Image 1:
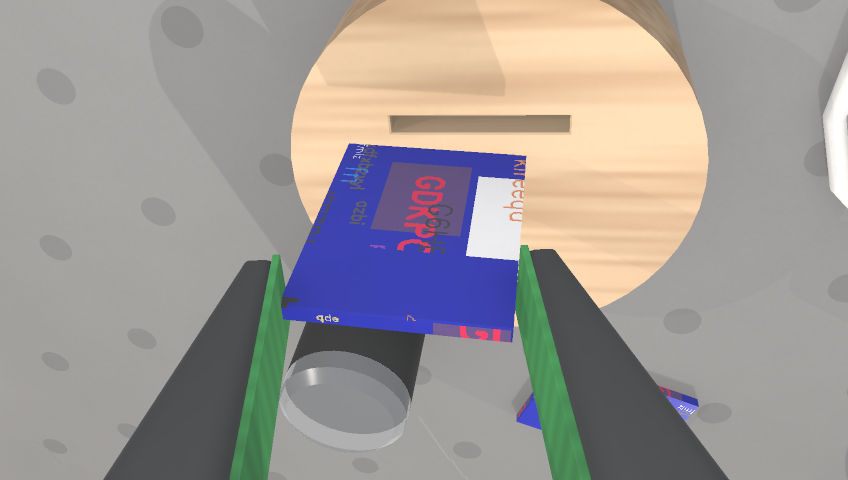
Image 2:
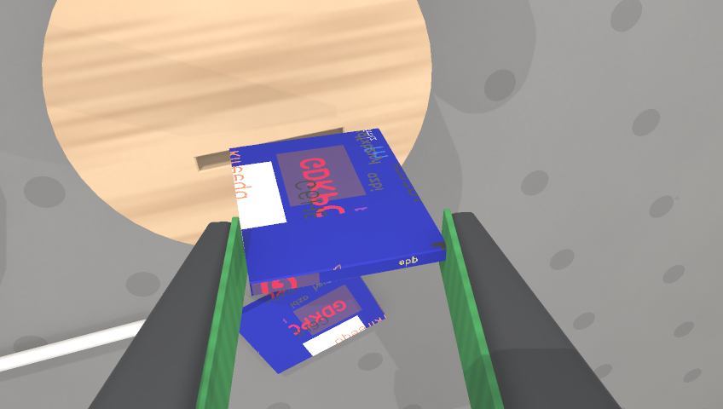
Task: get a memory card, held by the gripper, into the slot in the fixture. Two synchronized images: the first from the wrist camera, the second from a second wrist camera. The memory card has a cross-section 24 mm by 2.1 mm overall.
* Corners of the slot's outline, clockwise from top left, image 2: (195,157), (342,128), (344,141), (199,171)
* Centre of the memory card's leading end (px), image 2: (305,143)
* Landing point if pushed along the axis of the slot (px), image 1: (440,139)
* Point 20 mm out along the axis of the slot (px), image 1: (462,212)
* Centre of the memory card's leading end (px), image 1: (436,155)
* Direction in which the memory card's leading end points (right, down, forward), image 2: [-0.25, -0.56, 0.79]
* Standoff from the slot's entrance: 4 mm

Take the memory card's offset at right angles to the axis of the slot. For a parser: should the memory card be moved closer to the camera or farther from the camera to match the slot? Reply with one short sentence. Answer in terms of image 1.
It should be moved closer to the camera.

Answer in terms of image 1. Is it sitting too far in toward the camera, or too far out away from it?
Too far out away from it
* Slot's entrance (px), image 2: (271,149)
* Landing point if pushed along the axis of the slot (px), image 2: (301,131)
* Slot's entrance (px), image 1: (478,124)
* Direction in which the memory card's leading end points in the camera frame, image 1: [0.15, -0.63, 0.77]

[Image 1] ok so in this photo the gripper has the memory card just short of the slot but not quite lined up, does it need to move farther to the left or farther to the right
farther to the right

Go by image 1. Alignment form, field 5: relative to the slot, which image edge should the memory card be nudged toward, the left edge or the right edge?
Right edge

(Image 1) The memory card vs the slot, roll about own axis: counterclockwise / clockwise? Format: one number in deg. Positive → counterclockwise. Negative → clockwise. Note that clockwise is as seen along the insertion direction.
-4

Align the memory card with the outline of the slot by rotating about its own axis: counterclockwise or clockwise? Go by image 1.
Counterclockwise
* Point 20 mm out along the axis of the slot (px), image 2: (290,218)
